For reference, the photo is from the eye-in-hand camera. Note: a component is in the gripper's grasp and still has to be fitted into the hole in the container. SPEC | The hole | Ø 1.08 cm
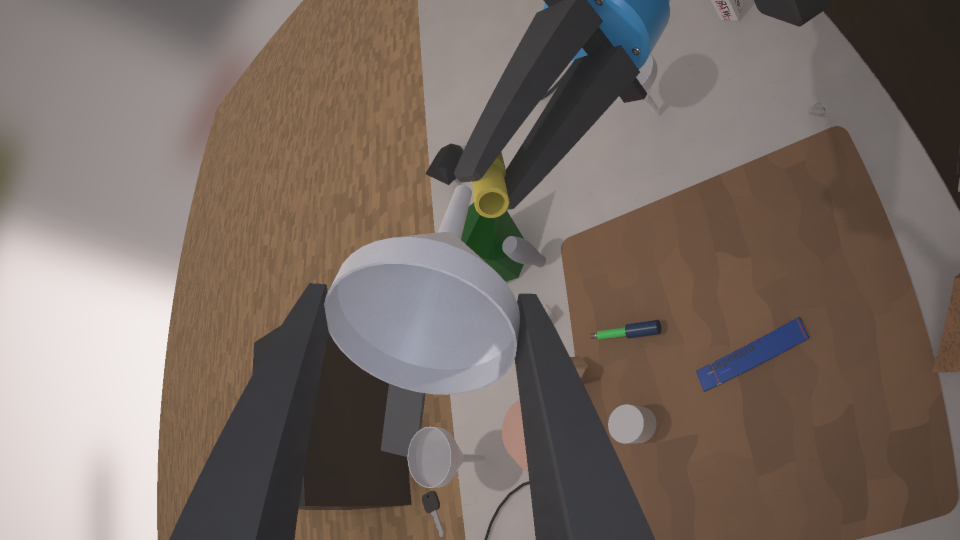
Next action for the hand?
Tilt the component's tail end 12° to the right and 3° toward the viewer, pivoting on its tip. Shift the component 11.0 mm to the right and 7.7 mm away from the viewer. Then push it straight in.
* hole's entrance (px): (491, 203)
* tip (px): (463, 192)
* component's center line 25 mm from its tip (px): (451, 229)
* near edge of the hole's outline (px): (490, 192)
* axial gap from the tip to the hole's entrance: 1.6 mm
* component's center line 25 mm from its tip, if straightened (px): (465, 225)
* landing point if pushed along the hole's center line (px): (463, 190)
